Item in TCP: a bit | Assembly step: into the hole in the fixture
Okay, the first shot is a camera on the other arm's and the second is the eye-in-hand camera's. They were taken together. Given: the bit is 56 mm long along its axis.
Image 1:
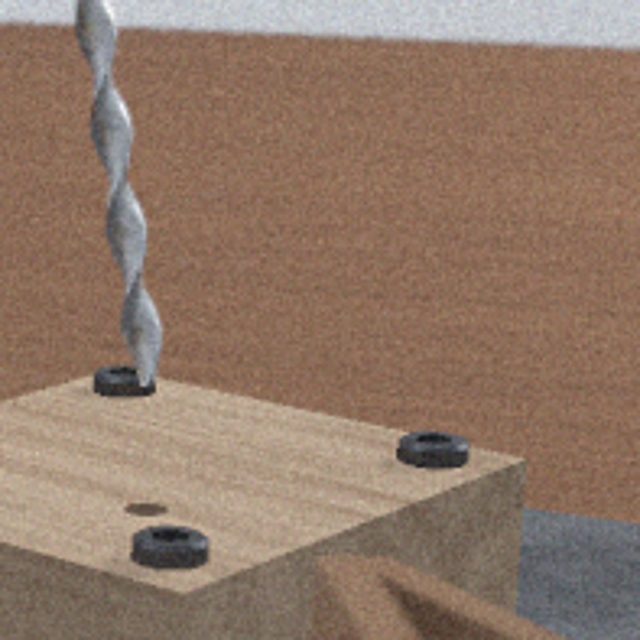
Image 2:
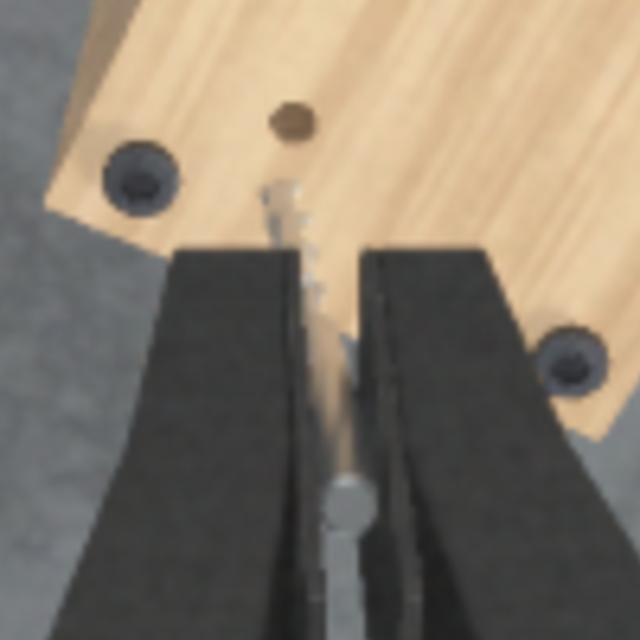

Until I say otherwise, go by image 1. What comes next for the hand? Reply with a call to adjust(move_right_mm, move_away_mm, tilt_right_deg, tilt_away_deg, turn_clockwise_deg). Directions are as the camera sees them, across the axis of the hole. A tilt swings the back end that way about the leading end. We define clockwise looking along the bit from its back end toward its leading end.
adjust(0.1, 0.5, 10, -8, 0)
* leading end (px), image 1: (148, 383)
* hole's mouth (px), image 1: (145, 509)
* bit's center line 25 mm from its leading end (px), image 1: (99, 53)
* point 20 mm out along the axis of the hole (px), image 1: (154, 255)
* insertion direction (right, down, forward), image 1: [0.01, 0.95, 0.32]
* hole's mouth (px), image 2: (293, 123)
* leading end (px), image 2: (281, 189)
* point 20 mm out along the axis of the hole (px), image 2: (284, 258)
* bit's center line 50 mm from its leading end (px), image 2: (340, 463)
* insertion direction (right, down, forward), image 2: [0.06, -0.46, 0.89]
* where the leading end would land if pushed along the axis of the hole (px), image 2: (285, 123)
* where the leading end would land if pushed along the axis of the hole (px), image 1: (144, 511)
